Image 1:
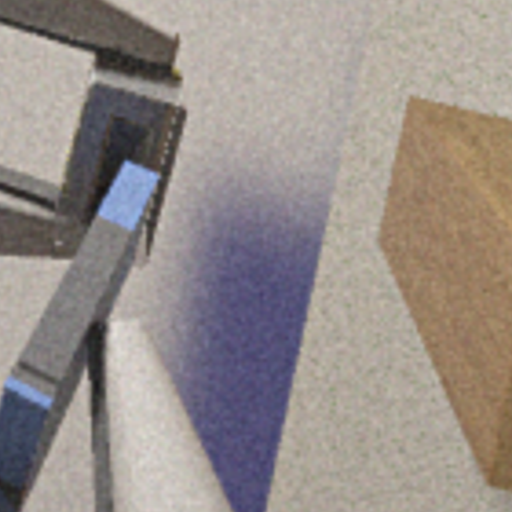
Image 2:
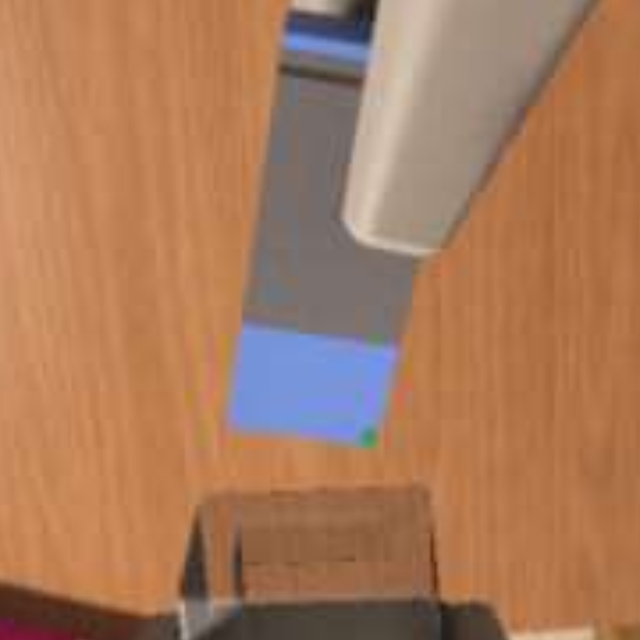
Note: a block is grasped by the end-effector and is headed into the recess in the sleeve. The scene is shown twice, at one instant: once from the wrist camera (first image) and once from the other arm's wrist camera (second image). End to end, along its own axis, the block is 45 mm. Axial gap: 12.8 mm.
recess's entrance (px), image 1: (117, 175)
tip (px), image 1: (129, 213)
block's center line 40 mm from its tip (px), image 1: (27, 421)
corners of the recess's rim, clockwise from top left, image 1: (113, 120), (148, 131), (121, 230), (87, 220)
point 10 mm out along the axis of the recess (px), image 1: (116, 202)
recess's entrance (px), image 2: (310, 536)
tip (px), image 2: (302, 421)
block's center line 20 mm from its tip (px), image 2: (331, 272)
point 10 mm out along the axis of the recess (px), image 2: (304, 456)
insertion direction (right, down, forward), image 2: [0.05, 0.96, 0.28]
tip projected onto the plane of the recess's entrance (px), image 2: (310, 523)
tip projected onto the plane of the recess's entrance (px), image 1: (130, 178)
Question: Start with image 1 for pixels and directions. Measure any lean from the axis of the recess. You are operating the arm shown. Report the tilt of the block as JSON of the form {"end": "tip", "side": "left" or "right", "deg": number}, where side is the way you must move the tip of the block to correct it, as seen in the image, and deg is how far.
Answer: {"end": "tip", "side": "left", "deg": 14.5}
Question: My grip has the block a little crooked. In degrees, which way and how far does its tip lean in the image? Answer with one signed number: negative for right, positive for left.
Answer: -14.5°
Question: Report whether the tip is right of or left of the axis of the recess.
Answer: right
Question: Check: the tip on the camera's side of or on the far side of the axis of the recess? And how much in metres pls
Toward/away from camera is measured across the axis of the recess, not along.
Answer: far side, 0.0003 m
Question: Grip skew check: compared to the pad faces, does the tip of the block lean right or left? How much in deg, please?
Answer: right, 19.5°
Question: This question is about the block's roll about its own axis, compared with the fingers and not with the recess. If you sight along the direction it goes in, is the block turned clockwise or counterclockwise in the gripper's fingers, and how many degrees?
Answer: Clockwise, 18.6 degrees
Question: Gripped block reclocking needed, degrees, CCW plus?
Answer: +18.6°
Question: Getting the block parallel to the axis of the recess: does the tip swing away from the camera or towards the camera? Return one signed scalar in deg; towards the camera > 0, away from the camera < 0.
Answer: -9.5
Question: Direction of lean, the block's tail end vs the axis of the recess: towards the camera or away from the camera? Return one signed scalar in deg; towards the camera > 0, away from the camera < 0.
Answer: -9.5
